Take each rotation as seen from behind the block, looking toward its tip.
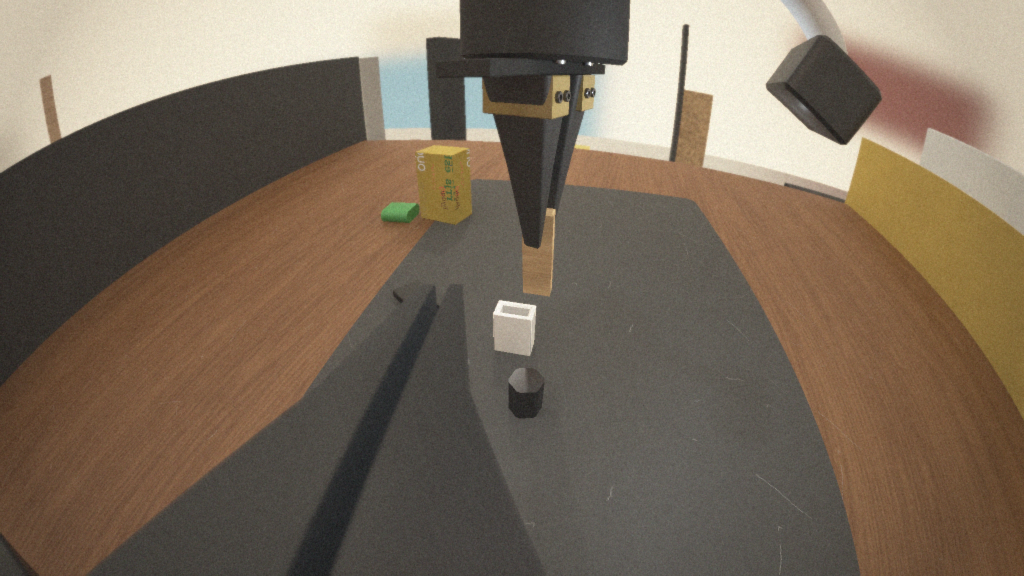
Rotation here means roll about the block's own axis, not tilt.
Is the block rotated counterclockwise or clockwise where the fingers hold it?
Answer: counterclockwise
